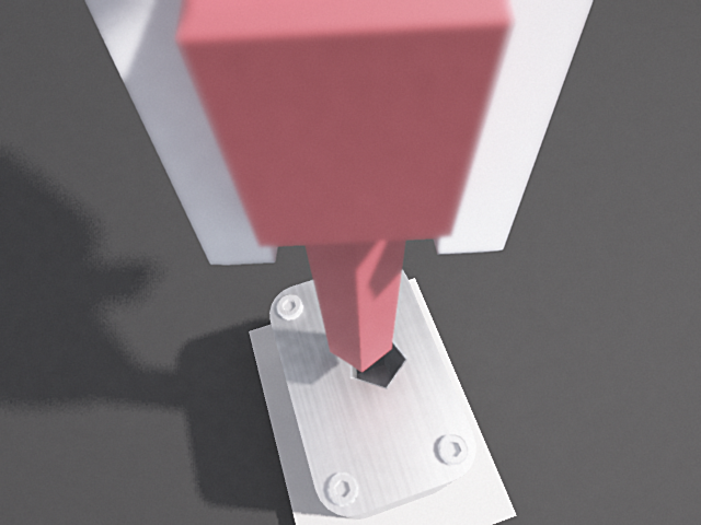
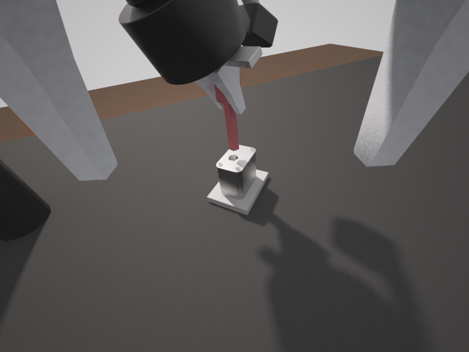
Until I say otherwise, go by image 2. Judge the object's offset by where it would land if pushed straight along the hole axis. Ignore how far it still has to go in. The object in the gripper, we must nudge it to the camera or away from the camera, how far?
Away from the camera, 2 mm.
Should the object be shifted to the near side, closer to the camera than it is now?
No
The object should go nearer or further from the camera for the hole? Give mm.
Further, 2 mm.
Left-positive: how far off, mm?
-3 mm
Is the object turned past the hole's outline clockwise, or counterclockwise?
clockwise
